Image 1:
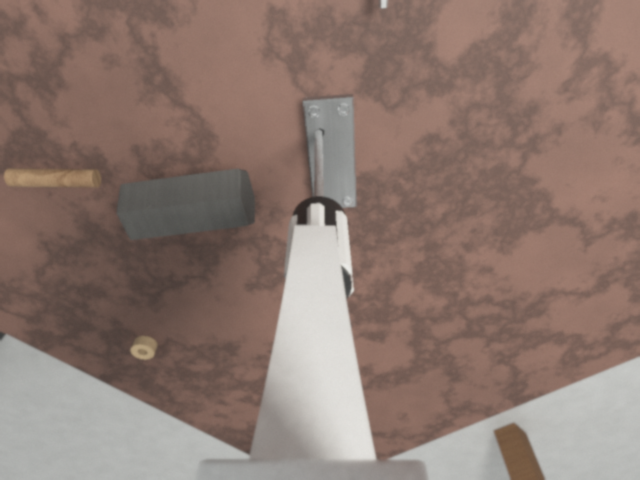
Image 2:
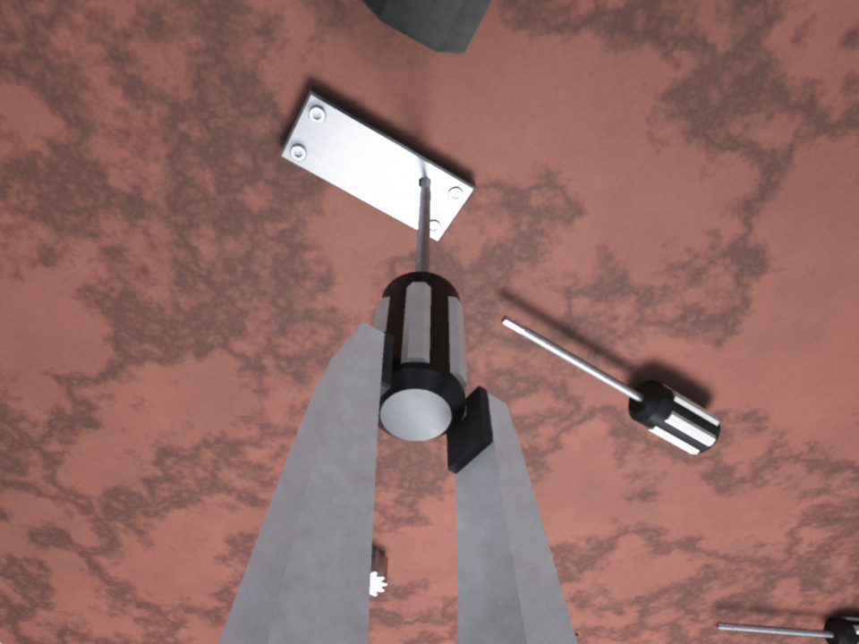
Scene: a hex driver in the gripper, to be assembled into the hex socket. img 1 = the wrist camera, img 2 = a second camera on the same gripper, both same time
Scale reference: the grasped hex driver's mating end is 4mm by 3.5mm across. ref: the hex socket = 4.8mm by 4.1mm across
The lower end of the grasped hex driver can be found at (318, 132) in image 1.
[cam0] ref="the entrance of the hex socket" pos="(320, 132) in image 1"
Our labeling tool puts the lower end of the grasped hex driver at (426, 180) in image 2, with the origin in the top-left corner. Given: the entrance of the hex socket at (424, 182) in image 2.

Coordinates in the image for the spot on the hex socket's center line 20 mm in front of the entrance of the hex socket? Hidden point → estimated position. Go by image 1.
(320, 147)

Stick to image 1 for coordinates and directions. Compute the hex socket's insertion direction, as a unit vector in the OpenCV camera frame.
[-0.01, -0.60, 0.80]

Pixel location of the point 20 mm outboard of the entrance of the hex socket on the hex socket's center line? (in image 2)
(424, 206)

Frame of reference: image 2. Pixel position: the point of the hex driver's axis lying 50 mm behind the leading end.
(423, 245)

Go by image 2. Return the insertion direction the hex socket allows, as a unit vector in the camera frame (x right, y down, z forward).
[-0.01, -0.60, 0.80]

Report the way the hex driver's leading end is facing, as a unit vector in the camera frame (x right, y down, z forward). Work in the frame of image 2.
[0.01, -0.59, 0.81]

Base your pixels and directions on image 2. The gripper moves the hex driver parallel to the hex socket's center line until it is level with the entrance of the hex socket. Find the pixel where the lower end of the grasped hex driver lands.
(426, 180)

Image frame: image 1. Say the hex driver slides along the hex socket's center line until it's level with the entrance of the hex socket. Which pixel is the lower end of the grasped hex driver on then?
(318, 132)

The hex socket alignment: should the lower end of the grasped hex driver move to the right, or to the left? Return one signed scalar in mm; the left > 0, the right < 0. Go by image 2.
1

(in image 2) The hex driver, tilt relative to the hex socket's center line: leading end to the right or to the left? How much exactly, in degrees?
Right, 0.9°

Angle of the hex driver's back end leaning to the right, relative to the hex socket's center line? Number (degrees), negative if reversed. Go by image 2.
-0.9

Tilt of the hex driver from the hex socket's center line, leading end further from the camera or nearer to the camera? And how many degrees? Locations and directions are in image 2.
Further, 0.5°
